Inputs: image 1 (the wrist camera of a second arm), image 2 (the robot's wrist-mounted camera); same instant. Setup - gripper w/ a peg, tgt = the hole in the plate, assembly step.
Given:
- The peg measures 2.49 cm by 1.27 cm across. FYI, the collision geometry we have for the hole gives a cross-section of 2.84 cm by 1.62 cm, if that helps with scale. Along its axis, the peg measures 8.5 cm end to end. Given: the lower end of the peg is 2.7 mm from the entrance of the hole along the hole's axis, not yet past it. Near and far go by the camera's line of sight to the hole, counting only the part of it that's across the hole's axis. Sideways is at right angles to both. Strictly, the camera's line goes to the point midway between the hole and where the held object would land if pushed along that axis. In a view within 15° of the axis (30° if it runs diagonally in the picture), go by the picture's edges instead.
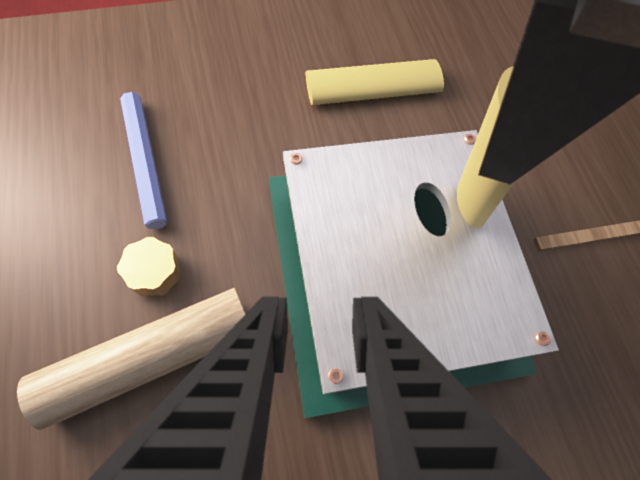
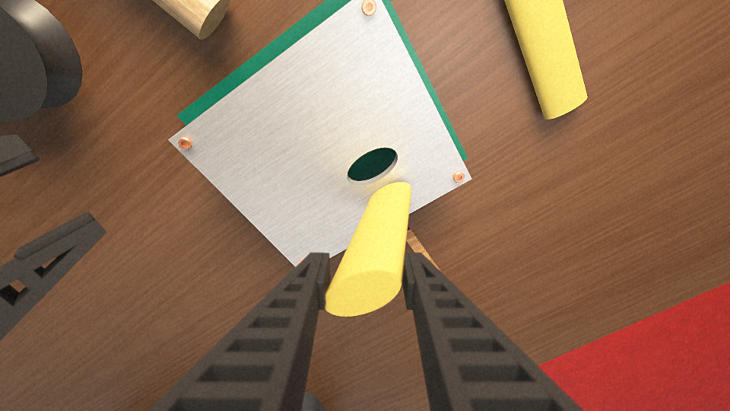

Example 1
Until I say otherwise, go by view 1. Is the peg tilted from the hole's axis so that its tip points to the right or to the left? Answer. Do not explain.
Right

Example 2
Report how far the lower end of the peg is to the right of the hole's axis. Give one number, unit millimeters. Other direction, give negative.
12.7

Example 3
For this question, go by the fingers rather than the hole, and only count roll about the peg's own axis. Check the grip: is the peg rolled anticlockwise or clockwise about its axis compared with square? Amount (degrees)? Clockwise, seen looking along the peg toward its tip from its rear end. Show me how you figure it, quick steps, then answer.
Across its tip, its midline runs from [458, 205] to [485, 199]
Square in the fingers, that would run from [458, 198] to [485, 206]
So it's rolled about 31° anticlockwise
So: 31° anticlockwise

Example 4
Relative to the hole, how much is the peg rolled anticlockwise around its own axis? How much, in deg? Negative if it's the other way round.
-1

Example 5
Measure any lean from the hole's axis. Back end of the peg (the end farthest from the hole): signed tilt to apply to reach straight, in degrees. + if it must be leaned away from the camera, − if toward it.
15°

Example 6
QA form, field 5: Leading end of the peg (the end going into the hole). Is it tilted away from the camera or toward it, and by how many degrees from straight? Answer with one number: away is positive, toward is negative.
15°

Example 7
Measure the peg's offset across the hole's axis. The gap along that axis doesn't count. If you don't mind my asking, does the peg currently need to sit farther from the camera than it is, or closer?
closer

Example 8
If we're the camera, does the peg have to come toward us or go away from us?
toward us
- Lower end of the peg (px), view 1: [472, 202]
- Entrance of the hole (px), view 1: [432, 208]
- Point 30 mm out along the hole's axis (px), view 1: [455, 175]
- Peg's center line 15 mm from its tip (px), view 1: [477, 191]
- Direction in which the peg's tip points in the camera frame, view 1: [0.17, 0.23, 0.96]
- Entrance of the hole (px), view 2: [372, 167]
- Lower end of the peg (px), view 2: [389, 197]
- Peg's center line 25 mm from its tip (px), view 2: [384, 214]
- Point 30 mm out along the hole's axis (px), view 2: [378, 194]
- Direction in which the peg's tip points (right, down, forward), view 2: [0.16, -0.36, 0.92]
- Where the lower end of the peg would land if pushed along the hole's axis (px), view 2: [389, 194]
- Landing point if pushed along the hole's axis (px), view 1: [469, 205]

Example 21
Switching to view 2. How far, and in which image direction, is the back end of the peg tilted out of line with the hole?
11° to the left

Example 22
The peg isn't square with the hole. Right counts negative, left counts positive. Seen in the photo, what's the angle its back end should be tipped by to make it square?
-11°
